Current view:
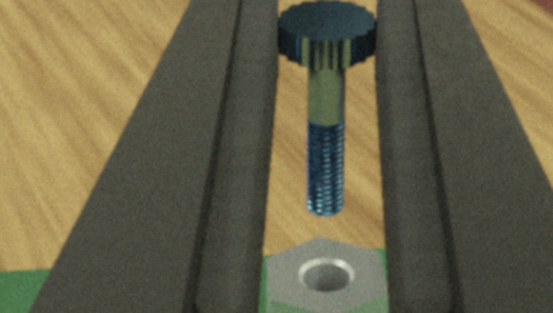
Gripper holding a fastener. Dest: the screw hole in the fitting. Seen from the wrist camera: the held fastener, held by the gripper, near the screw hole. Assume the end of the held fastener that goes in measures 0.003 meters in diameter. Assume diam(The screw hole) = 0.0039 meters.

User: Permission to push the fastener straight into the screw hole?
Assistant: Yes. It's lined up and straight, so push it straight in.
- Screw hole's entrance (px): (326, 274)
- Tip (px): (324, 207)
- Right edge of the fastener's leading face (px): (344, 207)
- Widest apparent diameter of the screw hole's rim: 48 px
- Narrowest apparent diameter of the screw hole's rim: 29 px
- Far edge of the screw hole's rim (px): (326, 260)
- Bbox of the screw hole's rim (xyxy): [302, 260, 350, 289]
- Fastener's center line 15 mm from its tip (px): (327, 34)
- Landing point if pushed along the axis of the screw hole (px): (324, 276)
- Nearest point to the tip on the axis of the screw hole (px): (327, 205)
